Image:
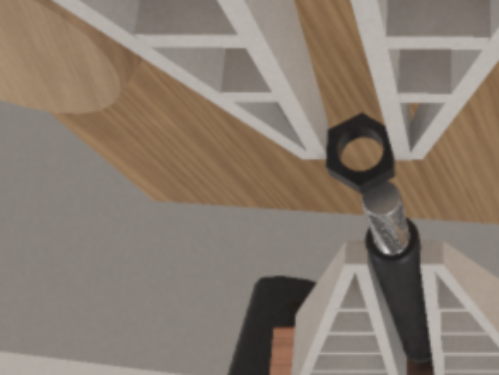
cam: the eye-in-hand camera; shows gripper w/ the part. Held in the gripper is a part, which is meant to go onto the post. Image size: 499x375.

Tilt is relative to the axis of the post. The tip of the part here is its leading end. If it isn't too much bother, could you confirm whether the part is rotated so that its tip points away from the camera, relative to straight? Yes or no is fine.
Yes
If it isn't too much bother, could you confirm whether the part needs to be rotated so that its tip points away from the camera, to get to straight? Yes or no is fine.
No
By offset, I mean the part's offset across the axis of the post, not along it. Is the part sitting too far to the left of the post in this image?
Yes
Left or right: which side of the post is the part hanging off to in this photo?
left
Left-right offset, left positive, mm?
1 mm
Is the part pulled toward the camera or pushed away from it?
pushed
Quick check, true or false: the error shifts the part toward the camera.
False
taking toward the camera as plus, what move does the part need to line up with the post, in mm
+6 mm
